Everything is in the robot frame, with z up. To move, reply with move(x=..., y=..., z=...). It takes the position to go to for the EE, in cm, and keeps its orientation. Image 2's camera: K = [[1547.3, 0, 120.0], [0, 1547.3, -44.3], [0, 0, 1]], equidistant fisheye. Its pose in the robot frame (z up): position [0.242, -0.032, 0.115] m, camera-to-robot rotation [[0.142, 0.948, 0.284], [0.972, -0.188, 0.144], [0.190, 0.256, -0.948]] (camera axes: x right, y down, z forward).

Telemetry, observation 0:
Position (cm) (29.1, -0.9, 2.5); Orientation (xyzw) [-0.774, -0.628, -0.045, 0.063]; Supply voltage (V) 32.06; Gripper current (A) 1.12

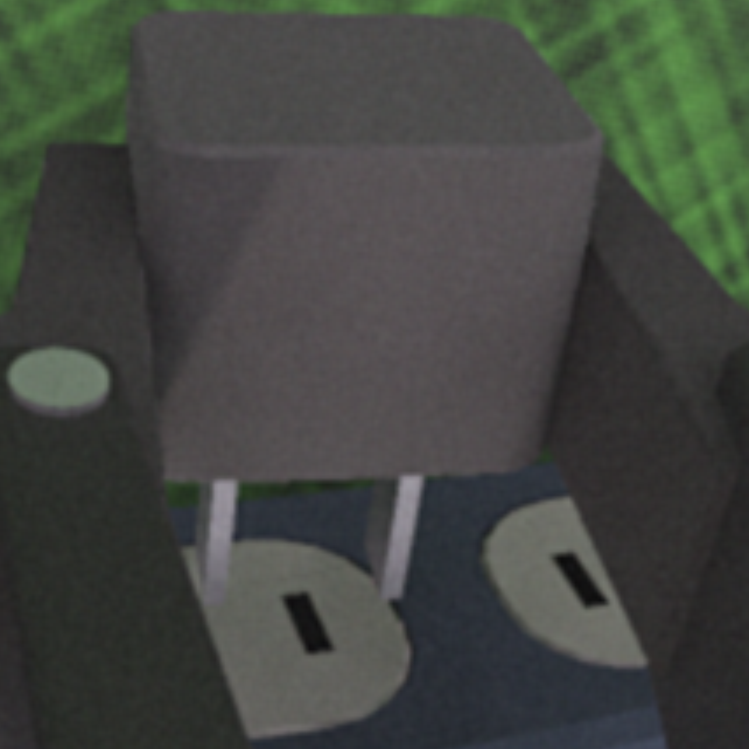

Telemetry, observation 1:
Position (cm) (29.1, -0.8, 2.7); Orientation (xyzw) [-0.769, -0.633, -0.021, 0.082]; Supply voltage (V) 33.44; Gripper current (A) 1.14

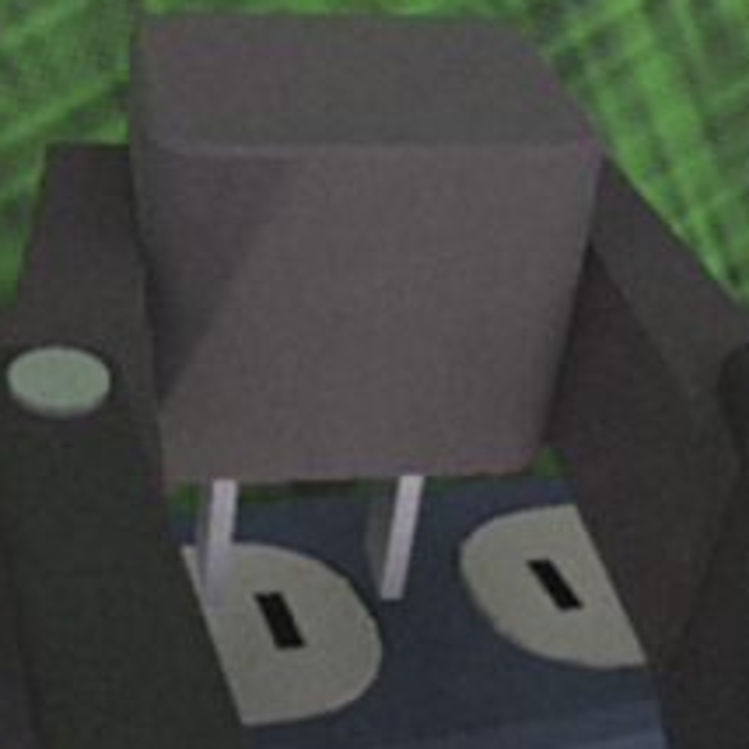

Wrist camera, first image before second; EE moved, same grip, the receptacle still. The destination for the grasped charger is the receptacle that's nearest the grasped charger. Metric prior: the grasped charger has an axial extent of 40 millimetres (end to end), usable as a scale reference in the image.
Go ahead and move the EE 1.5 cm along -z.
move(x=29.1, y=-0.8, z=1.2)
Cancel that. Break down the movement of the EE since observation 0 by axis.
(0.0, 0.1, 0.2)
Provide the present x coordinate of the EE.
29.1 cm
